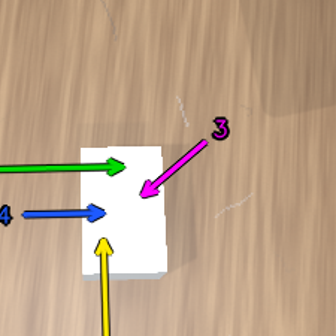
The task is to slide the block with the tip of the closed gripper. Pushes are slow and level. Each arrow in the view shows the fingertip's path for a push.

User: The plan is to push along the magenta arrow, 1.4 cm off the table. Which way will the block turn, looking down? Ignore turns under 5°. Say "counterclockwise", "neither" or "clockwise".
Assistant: counterclockwise
